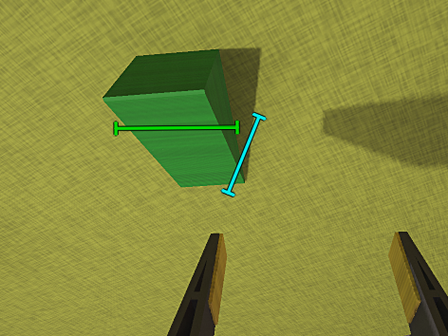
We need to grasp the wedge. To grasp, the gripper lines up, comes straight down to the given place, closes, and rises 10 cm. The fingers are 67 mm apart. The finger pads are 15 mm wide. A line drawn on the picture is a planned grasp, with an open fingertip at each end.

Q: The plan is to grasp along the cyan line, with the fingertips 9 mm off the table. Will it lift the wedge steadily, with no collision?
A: No.
